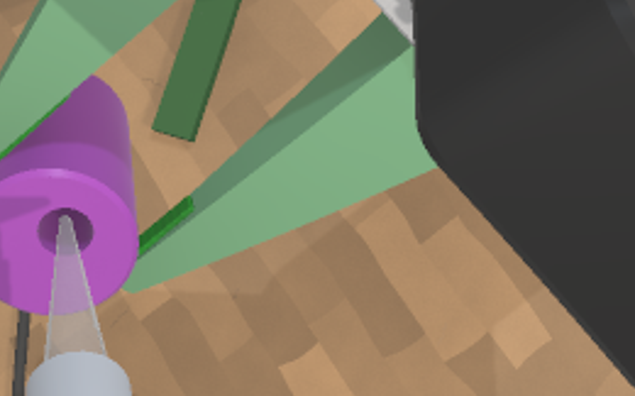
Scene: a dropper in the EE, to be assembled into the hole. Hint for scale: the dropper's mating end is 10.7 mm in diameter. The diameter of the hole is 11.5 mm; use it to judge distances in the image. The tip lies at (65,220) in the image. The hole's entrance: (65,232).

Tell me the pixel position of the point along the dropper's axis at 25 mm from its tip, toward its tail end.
(70,289)

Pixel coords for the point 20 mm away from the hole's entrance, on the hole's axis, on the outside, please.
(63,288)

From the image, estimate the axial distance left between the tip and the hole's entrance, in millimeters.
9

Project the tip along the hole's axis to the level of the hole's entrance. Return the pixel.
(66,196)

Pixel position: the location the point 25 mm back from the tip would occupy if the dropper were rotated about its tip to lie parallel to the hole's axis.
(62,296)

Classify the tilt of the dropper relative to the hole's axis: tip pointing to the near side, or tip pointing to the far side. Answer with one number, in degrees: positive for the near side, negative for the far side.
-3

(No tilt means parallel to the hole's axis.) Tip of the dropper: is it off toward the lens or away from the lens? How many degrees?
Away from the lens, 3°

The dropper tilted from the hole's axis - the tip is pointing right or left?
left

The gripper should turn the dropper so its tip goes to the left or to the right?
So the tip goes to the right.

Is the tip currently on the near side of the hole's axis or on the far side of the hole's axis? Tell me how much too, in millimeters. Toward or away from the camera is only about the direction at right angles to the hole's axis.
8 mm to the near side

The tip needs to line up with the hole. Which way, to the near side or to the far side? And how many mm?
8 mm to the far side
